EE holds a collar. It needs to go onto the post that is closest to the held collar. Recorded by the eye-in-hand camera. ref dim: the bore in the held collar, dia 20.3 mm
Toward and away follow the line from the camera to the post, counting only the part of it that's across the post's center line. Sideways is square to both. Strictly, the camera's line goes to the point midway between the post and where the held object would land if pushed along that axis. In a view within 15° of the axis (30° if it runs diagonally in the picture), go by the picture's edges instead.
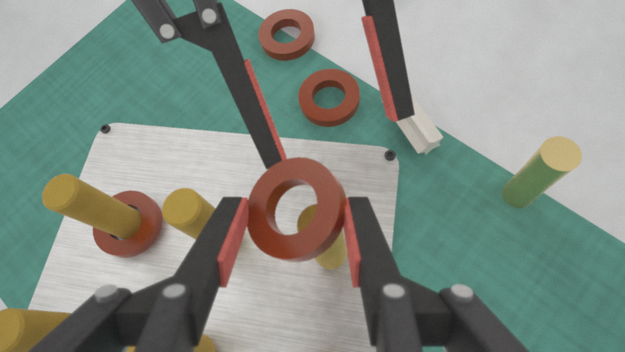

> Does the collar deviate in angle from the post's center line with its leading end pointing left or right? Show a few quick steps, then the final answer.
Leading end at [299, 211]
10 mm back along its center line: [286, 204]
If it were straight, that would be at [295, 203]
The difference has a component of 7.8 px left
At about 2.91 px/mm, that's 7.8 / 2.91 = 2.7 mm
Its top leans asin(2.7 / 10) = 16° that way, so its leading end points right
So: Right
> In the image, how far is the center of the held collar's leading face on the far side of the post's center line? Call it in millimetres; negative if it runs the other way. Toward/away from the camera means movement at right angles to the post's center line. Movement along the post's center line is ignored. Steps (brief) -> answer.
Leading end at [299, 211], post at [318, 223]
Gap along the axis ≈ 9.4 mm
Pushed straight on, it lands at [303, 218]
Its miss has a component of 11.4 px away from the camera
Scale that way ≈ 2.48 px/mm
Offset = 11.4 / 2.48 = 4.6 mm
So: 4.6
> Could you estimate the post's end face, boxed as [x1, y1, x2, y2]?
[299, 205, 337, 242]
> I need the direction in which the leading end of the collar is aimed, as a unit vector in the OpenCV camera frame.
[0.41, 0.33, 0.85]
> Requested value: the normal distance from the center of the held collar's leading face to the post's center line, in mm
6.3 mm
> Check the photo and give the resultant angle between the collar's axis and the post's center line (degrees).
17 deg
